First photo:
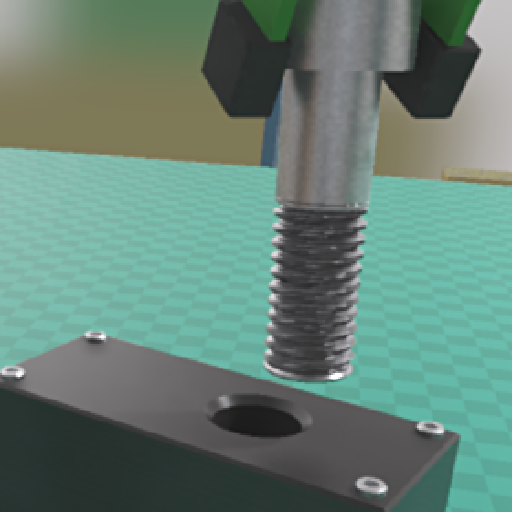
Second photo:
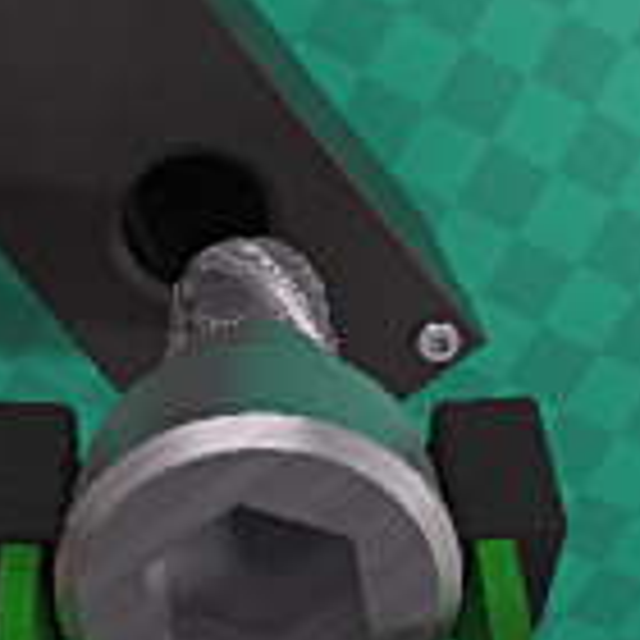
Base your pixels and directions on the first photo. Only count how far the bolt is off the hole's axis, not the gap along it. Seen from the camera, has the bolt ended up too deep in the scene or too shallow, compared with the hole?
Too shallow
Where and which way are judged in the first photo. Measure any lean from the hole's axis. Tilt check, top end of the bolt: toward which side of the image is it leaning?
Left
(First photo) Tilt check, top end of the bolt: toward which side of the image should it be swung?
Right
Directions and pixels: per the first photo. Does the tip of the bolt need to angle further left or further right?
Further left
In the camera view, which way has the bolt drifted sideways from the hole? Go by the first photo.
To the right
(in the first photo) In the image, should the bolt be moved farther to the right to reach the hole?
No
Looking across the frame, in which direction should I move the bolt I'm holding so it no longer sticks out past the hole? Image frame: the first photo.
To the left.
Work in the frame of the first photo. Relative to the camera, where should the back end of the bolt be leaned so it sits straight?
Toward the camera
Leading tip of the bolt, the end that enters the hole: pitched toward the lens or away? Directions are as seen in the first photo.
Toward the lens
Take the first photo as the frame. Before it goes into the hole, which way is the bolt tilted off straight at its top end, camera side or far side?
Far side
